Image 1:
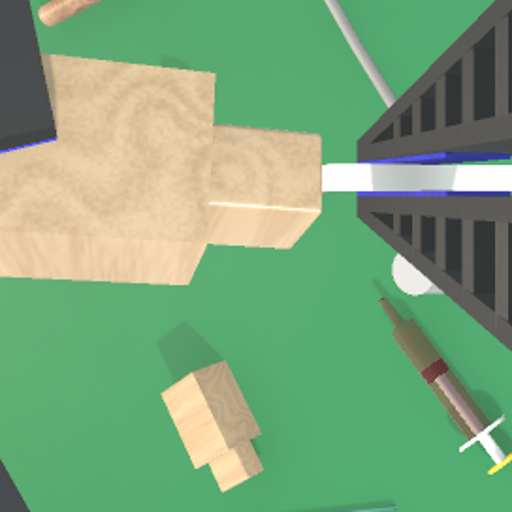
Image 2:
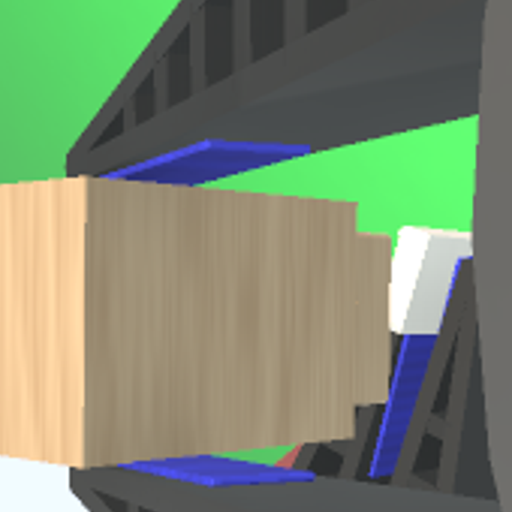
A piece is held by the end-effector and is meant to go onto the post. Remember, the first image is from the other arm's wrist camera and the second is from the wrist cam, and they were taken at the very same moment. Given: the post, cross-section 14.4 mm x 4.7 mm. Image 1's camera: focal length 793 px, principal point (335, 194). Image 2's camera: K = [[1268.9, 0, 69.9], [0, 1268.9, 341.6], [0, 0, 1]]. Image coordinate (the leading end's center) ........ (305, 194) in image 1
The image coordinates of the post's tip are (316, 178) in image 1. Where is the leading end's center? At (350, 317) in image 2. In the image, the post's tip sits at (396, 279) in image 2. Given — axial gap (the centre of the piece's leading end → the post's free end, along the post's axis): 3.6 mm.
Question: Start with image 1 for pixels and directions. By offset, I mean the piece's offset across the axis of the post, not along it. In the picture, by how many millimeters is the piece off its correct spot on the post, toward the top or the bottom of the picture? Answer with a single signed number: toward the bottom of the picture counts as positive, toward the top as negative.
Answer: +2.9 mm
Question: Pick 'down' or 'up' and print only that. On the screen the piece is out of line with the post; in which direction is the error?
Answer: down
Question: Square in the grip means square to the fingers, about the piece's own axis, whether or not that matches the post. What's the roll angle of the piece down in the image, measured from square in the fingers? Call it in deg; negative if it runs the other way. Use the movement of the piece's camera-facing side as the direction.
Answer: 2
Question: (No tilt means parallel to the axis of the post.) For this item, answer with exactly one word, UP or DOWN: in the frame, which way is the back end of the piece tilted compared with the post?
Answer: UP
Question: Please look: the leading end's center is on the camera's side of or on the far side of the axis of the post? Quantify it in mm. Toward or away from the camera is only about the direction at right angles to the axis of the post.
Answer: 6.9 mm to the camera's side
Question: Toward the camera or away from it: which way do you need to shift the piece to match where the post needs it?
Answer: Away
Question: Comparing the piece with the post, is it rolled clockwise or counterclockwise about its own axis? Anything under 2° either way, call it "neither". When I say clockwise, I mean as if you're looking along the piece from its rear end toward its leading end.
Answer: Counterclockwise
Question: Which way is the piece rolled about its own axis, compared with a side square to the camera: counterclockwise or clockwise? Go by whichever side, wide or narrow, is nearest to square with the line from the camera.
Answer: Counterclockwise
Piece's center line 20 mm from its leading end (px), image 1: (186, 185)
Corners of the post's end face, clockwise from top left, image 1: (307, 167), (325, 164), (325, 189), (307, 190)
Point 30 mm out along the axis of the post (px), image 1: (145, 177)
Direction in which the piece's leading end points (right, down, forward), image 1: [0.96, 0.08, 0.25]
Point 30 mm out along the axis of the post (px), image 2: (243, 270)
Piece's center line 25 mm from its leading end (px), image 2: (233, 318)
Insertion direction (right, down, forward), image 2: [0.79, 0.01, 0.61]
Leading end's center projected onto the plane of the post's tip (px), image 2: (366, 318)
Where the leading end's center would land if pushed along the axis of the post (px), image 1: (325, 194)
